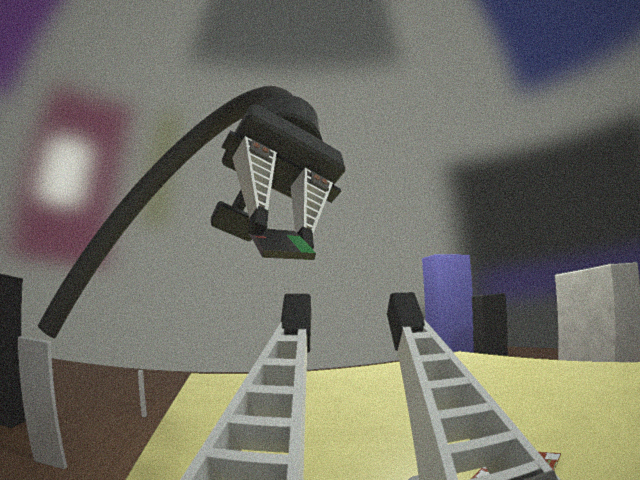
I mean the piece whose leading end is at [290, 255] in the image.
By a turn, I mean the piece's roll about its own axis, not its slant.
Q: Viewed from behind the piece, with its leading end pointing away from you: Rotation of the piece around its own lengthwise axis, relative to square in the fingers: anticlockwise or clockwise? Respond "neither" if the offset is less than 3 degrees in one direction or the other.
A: Clockwise
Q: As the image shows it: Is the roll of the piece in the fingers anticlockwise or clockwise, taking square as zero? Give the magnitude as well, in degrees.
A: 18 degrees anticlockwise
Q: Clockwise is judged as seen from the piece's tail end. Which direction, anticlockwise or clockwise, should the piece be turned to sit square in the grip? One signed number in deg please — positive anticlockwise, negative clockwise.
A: 18
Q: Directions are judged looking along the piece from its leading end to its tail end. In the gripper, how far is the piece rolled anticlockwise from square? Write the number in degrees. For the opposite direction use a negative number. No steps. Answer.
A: 18
